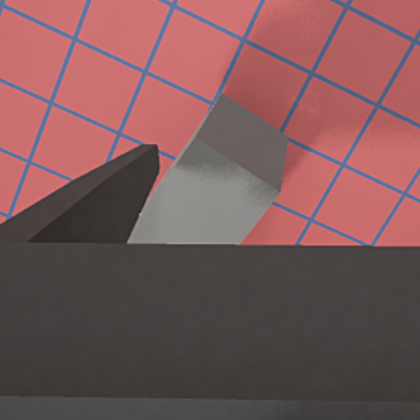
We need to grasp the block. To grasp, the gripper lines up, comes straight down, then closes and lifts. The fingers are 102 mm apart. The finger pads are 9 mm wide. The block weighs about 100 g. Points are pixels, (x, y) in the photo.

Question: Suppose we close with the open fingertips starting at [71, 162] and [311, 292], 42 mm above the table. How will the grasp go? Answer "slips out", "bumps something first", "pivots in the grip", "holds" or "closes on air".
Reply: holds
